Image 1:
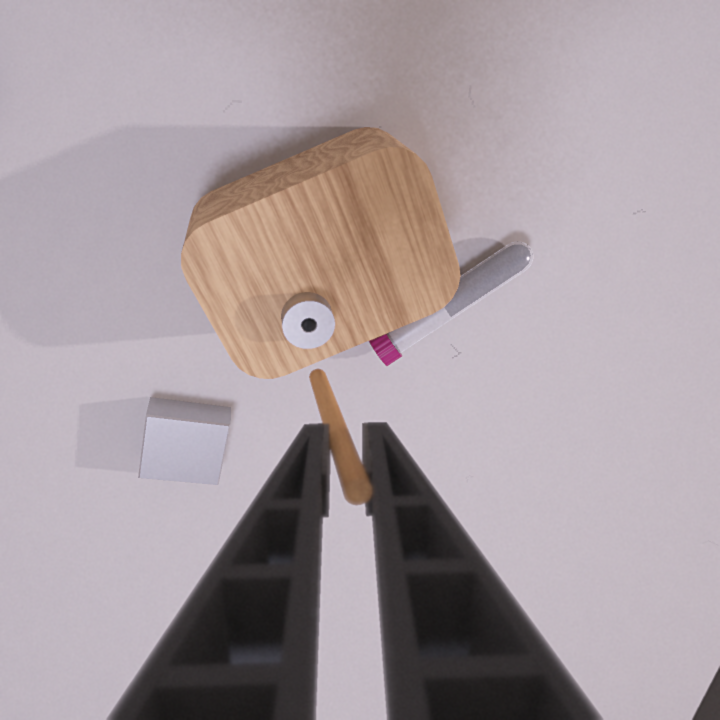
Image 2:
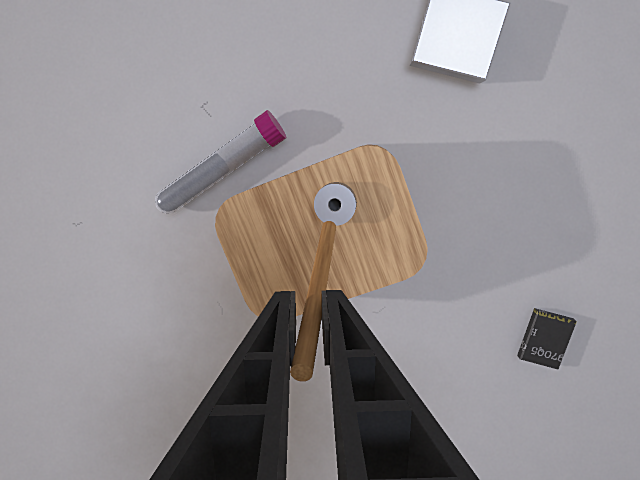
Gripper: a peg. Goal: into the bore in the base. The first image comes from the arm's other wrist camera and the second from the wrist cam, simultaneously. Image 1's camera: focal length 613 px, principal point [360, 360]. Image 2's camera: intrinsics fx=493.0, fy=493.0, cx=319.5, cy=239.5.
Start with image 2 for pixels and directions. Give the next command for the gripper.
Swing the peg's rear end 14.8° toward the top of the picture, pivoting on its tip. Move the peg 1.0 mm to the left and 2.1 mm toward the top of the picture. Then push it straight in.
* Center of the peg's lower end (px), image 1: [317, 376]
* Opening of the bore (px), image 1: [308, 325]
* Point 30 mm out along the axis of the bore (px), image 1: [320, 377]
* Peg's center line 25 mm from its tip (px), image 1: [329, 409]
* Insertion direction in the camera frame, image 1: [-0.17, -0.48, 0.86]
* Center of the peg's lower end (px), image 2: [329, 227]
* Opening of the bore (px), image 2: [334, 204]
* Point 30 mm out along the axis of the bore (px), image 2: [326, 218]
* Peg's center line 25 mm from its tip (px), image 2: [321, 269]
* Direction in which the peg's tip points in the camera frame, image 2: [0.10, -0.45, 0.89]
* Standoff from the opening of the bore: 33.3 mm
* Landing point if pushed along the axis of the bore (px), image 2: [337, 210]
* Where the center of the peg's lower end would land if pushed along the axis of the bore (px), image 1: [305, 319]
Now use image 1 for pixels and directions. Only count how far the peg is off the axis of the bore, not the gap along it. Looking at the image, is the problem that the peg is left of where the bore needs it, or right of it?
It's left of it.
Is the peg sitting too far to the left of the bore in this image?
Yes
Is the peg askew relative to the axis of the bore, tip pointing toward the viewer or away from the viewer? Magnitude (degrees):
14.7° away
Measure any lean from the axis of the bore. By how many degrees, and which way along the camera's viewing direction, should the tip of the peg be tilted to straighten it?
14.7° toward the camera
